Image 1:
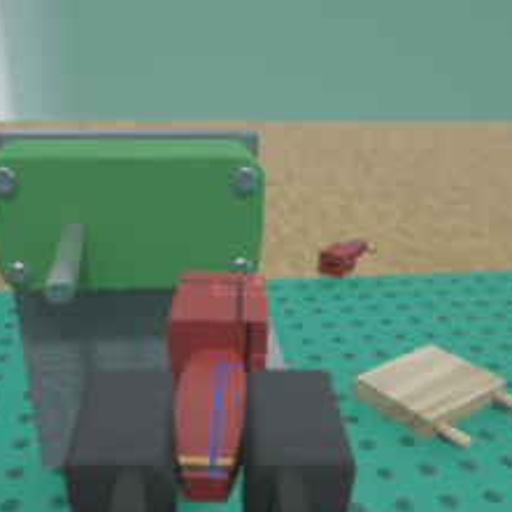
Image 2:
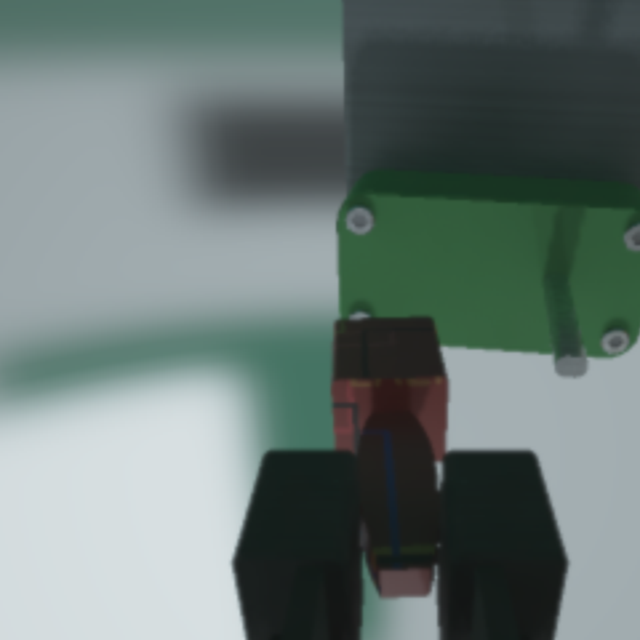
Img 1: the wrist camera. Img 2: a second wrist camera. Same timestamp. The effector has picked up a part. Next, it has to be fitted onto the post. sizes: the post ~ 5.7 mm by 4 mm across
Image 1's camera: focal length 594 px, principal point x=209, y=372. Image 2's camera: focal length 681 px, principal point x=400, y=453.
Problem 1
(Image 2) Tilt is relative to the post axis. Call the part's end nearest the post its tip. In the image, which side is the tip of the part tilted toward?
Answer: Left
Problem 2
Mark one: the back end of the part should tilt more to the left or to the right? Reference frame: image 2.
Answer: left
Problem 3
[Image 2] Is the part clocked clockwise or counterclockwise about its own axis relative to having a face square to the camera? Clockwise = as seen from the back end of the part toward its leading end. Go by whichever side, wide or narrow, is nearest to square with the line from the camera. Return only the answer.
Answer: Clockwise
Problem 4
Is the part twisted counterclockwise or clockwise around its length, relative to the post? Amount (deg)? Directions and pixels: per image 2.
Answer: Counterclockwise, 1 deg
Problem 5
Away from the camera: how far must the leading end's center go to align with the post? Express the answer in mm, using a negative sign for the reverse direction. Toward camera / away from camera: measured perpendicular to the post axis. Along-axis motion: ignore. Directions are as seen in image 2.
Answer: 3.4
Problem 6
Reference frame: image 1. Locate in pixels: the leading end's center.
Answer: x=222, y=306
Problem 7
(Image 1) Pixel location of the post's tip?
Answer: x=59, y=293
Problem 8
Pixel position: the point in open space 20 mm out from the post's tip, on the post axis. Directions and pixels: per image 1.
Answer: x=47, y=343
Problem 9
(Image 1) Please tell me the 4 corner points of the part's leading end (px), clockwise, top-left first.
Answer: x=179, y=270, x=266, y=272, x=262, y=341, x=181, y=338
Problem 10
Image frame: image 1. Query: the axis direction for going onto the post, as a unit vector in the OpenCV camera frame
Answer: [-0.11, -0.53, 0.84]
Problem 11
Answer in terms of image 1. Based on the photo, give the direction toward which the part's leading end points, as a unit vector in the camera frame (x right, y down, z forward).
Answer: [0.06, -0.53, 0.84]
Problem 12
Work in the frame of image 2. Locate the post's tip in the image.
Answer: x=571, y=367
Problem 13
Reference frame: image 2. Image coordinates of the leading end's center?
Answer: x=384, y=357
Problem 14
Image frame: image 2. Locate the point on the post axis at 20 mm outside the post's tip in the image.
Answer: x=583, y=432
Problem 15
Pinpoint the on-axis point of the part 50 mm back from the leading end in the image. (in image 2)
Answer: x=404, y=575
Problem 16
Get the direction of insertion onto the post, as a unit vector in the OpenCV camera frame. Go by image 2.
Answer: [0.11, -0.58, 0.80]
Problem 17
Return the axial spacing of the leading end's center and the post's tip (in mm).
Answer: 4.6 mm
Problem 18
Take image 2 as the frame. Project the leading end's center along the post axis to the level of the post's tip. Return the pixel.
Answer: x=388, y=345
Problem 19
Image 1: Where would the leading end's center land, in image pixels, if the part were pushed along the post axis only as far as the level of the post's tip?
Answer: x=219, y=297
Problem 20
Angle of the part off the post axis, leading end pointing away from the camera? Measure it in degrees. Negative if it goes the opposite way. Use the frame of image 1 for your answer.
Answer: 0
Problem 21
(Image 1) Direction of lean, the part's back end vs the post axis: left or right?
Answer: Left
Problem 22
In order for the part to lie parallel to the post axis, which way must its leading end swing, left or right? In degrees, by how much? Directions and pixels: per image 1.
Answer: Left, 10 deg
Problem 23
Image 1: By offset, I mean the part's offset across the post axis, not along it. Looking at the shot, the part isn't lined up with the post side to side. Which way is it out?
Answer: Right
